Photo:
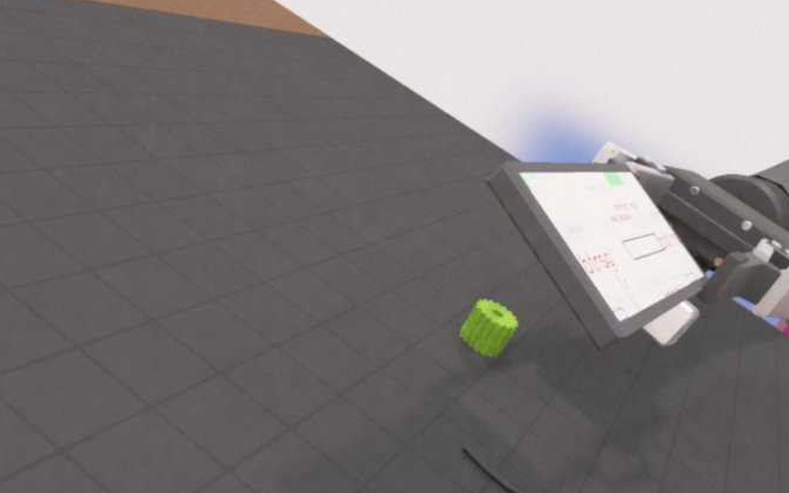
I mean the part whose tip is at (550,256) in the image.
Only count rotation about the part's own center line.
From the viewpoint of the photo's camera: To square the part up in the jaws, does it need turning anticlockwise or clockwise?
Anticlockwise
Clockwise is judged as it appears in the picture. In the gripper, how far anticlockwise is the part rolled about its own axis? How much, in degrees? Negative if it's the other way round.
-19.9
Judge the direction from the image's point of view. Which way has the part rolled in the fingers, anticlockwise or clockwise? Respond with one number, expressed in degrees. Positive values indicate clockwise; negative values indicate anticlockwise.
19.9
